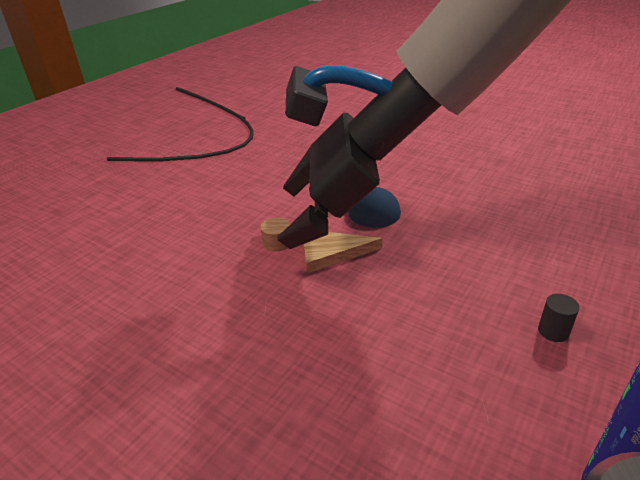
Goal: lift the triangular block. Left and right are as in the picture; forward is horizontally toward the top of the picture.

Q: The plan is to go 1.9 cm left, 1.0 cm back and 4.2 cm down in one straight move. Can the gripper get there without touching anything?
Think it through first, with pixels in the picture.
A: Path of the gripper's tip: (286, 215) to (270, 256)
Height above the table: 3.9 cm to -0.3 cm
After 3.8 cm, a finger hits the table at (281, 228).
Answer: No
